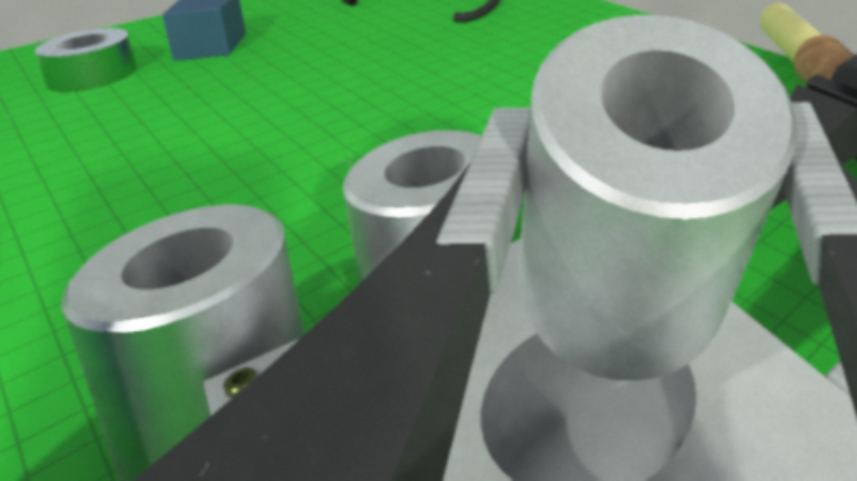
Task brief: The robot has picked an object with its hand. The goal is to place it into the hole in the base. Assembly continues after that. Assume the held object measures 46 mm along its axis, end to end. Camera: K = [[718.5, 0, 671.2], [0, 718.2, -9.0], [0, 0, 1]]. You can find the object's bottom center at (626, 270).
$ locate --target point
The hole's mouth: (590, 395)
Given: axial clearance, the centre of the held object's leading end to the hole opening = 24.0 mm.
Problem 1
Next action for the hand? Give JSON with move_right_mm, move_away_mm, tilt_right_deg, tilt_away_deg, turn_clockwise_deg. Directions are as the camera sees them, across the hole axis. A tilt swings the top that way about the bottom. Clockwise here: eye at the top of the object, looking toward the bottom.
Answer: {"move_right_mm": -7.6, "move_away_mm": -3.9, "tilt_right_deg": -8, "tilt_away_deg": 21, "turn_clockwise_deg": 0}

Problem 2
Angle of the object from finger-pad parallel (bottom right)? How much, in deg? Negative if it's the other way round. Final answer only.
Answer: -9
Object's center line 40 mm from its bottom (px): (661, 124)
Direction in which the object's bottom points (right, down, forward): [-0.17, 0.78, 0.60]
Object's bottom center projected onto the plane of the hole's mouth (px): (629, 374)
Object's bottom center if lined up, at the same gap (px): (584, 289)
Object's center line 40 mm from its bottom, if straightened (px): (620, 69)
